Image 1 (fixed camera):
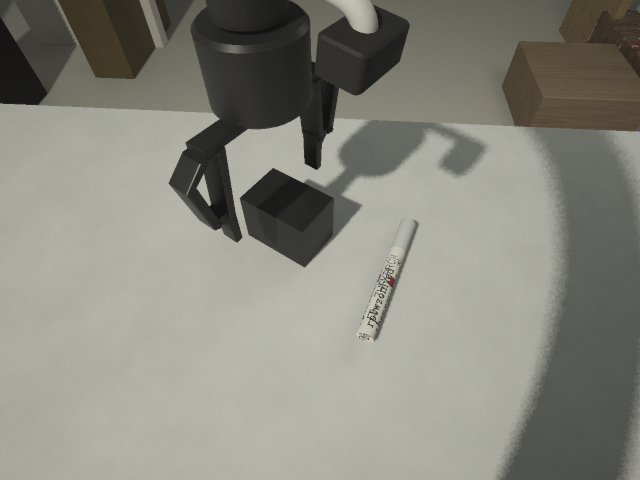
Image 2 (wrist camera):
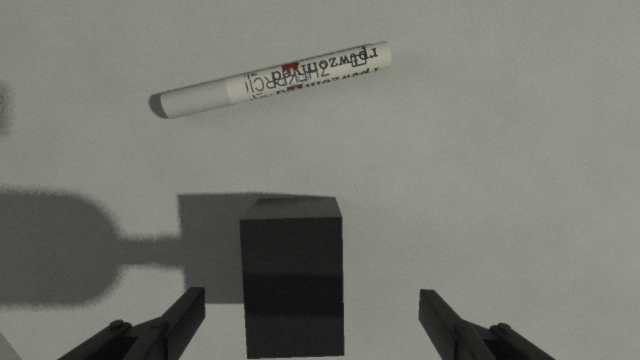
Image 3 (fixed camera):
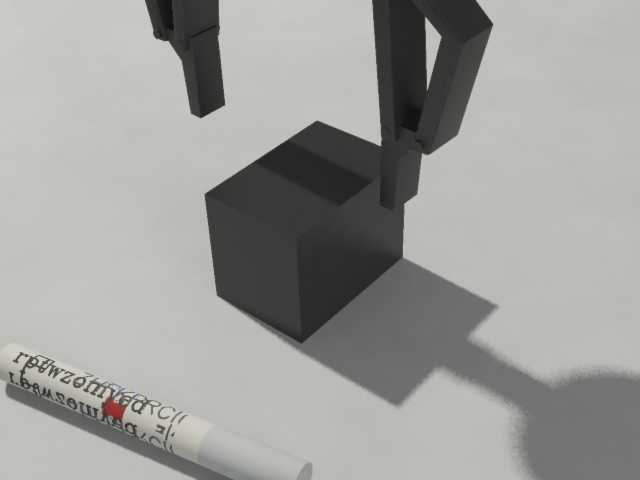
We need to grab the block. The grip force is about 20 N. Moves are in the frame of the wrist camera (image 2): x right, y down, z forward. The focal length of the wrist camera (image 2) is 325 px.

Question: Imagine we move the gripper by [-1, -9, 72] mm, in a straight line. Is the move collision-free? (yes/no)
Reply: no

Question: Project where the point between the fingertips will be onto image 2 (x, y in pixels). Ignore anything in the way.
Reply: [313, 253]

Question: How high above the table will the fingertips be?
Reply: -9 mm
